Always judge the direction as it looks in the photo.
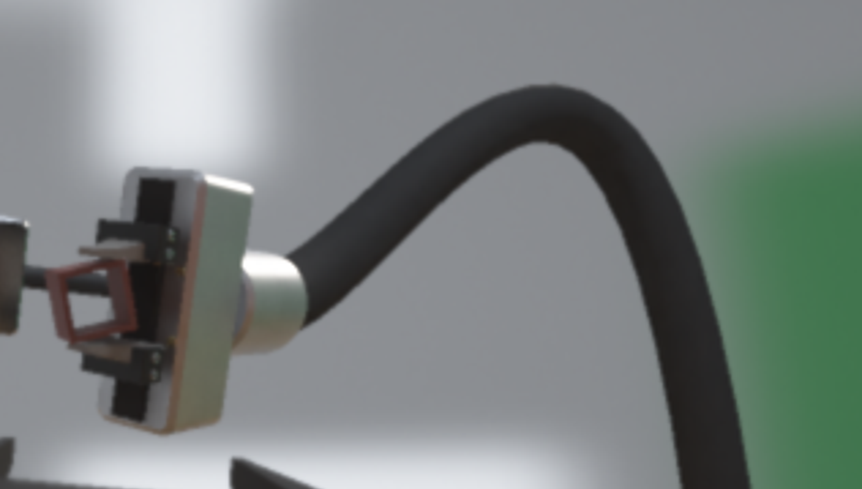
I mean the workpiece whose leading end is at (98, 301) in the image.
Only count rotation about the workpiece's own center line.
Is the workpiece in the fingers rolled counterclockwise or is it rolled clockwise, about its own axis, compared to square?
Counterclockwise
